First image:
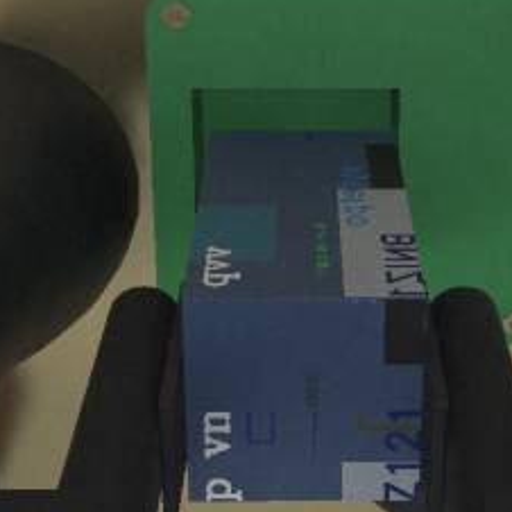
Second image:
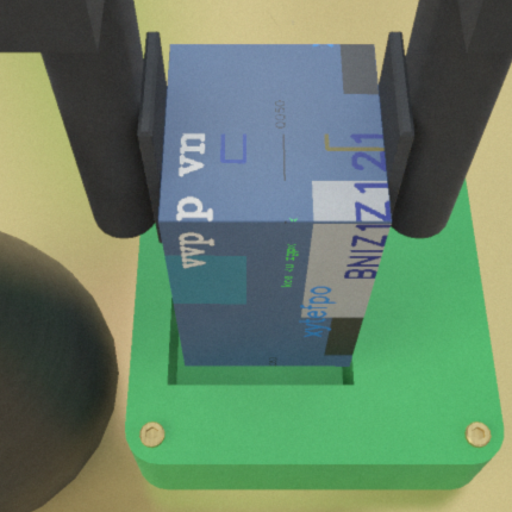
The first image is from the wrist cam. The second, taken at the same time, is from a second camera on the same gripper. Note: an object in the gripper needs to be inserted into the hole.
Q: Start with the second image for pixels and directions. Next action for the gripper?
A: It's lined up and straight, so push it straight in.
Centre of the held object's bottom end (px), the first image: (302, 212)
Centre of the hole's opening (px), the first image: (296, 183)
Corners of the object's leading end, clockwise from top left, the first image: (211, 130), (393, 130), (389, 290), (215, 291)
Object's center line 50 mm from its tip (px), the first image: (303, 375)
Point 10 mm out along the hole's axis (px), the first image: (295, 207)
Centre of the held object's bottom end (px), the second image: (266, 291)
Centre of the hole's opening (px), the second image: (260, 299)
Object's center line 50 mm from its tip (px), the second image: (272, 151)
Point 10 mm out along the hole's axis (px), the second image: (260, 278)
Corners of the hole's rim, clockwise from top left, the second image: (175, 222), (343, 222), (354, 385), (167, 385)
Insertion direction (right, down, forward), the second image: [0.00, 0.52, 0.86]
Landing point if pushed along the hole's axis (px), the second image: (266, 307)
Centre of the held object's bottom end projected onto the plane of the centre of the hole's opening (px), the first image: (302, 192)
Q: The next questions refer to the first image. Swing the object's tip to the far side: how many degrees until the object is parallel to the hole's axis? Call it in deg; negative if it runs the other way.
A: 0
